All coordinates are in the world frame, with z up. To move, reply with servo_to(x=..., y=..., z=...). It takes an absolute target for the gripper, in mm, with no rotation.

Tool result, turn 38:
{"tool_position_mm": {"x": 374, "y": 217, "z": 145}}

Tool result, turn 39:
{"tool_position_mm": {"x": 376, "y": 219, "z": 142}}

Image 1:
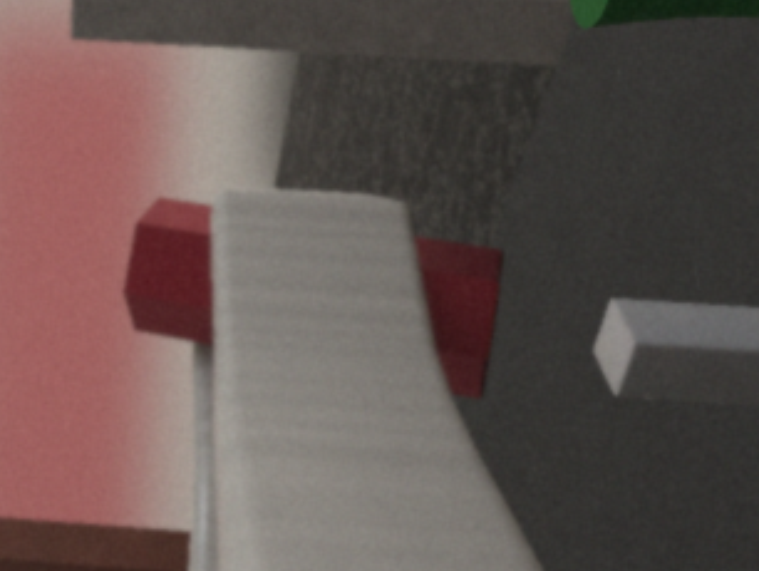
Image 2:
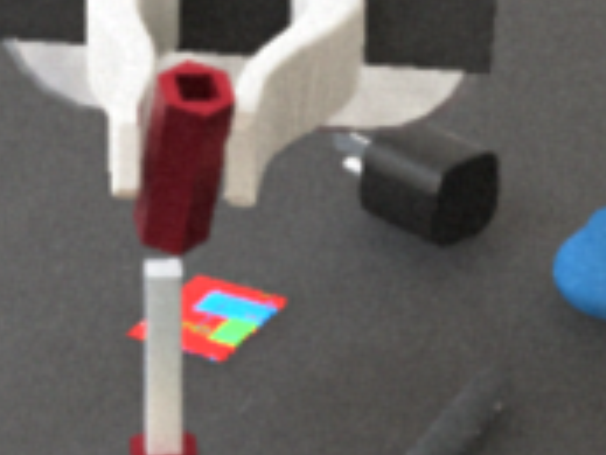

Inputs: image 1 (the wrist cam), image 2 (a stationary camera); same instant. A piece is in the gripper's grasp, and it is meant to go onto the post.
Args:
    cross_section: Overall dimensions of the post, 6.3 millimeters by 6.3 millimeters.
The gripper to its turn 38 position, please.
servo_to(x=374, y=217, z=145)
